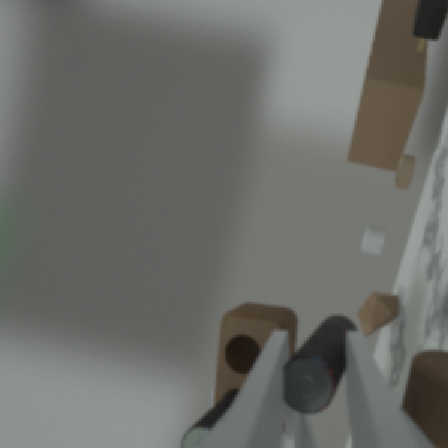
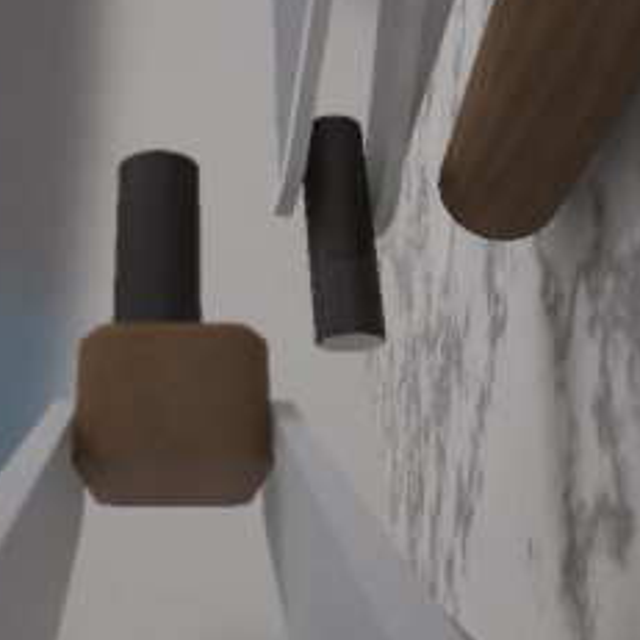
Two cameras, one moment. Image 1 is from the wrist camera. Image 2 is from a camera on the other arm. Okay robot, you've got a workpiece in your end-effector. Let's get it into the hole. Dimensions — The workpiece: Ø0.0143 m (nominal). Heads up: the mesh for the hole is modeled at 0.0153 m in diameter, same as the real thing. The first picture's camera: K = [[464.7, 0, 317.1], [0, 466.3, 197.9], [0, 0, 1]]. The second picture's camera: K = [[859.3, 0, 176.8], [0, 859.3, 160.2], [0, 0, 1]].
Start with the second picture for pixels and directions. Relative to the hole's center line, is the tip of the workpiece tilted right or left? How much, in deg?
0°
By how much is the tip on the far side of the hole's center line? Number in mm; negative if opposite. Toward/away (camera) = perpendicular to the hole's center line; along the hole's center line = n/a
19.3
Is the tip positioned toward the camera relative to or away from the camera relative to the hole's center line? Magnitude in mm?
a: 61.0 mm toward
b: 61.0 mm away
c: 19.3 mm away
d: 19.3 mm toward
c
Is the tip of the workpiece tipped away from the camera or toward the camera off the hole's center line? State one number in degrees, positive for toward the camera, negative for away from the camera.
0
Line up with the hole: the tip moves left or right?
left
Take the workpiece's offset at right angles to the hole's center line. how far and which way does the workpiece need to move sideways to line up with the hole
36.6 mm left
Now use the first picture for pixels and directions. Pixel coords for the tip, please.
(338, 335)
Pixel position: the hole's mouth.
(242, 354)
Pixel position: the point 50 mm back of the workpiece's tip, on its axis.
(306, 385)
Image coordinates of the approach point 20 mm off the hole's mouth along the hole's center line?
(222, 370)
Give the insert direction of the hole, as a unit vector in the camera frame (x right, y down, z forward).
[0.20, 0.04, 0.98]
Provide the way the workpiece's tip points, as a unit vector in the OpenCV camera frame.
[0.20, 0.04, 0.98]
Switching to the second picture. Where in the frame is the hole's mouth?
(159, 382)
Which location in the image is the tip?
(351, 343)
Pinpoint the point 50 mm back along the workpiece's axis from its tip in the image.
(329, 129)
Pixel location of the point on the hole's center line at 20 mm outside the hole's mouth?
(160, 277)
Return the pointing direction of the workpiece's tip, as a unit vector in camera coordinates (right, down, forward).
[0.00, 0.88, -0.48]
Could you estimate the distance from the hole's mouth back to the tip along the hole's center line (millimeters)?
11.7 mm
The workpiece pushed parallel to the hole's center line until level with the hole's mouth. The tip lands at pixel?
(356, 402)
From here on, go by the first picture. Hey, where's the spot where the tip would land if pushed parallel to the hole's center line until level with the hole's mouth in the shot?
(343, 327)
